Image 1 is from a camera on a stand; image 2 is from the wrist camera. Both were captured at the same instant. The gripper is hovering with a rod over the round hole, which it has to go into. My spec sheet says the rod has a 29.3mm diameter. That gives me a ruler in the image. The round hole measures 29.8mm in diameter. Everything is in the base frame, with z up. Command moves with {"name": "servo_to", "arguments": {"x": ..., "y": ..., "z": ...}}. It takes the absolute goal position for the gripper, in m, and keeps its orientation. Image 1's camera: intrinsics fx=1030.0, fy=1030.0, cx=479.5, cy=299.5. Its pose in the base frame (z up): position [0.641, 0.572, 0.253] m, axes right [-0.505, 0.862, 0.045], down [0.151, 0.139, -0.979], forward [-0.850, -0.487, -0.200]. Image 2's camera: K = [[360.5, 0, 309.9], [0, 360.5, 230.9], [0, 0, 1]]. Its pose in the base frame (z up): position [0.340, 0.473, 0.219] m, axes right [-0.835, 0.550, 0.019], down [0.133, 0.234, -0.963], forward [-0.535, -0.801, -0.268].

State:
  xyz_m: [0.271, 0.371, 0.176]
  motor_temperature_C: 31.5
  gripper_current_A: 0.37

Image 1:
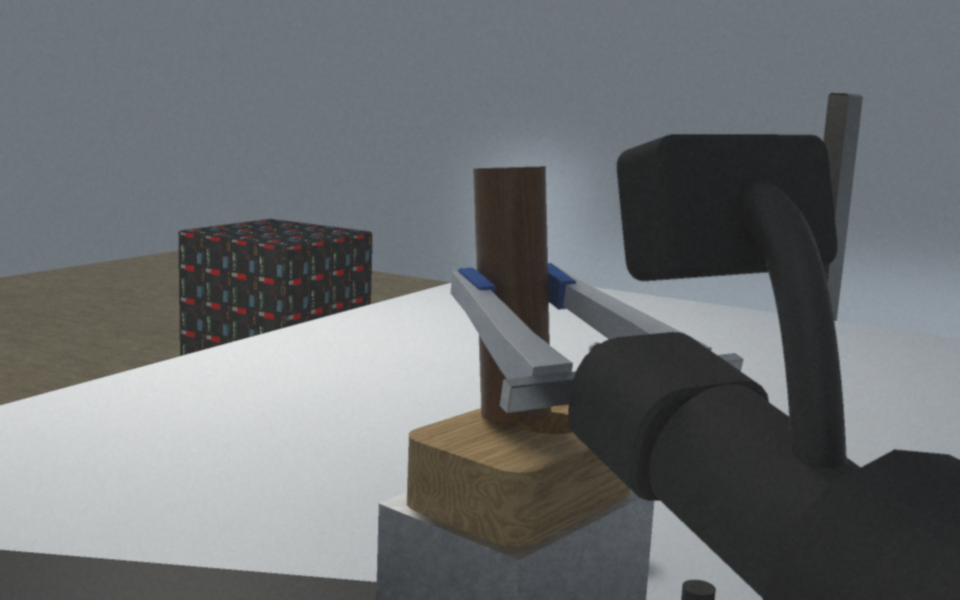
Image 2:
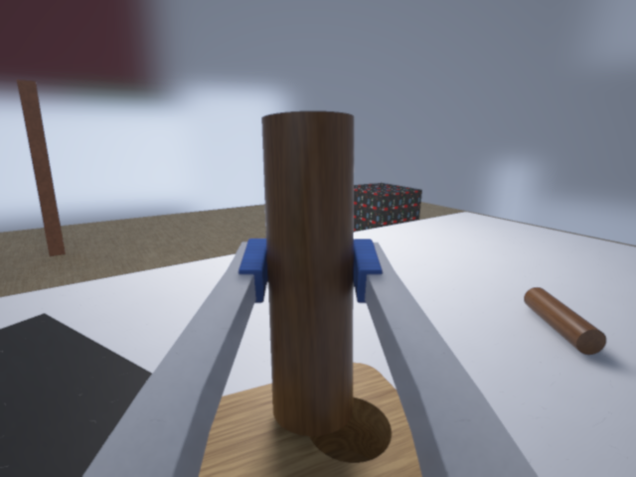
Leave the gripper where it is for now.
{"name": "servo_to", "arguments": {"x": 0.271, "y": 0.371, "z": 0.176}}

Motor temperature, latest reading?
31.5 C
